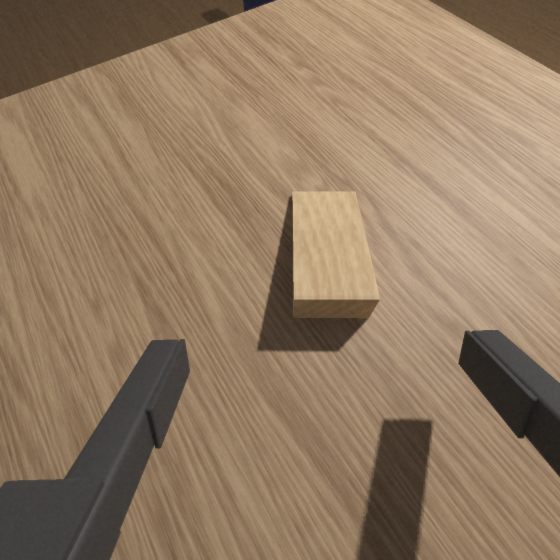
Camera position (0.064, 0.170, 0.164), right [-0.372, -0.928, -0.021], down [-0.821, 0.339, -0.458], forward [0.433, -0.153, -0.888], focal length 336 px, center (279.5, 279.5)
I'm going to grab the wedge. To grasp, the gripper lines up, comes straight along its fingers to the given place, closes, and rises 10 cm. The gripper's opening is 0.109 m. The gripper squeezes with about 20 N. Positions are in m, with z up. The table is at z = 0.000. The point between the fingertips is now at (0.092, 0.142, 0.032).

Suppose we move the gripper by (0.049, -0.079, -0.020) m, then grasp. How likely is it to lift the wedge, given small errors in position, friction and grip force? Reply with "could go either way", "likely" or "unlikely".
unlikely

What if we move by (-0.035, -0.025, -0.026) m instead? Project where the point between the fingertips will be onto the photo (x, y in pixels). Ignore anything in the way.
(404, 418)

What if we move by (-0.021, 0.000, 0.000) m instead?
(348, 402)

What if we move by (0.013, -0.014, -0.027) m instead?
(334, 332)
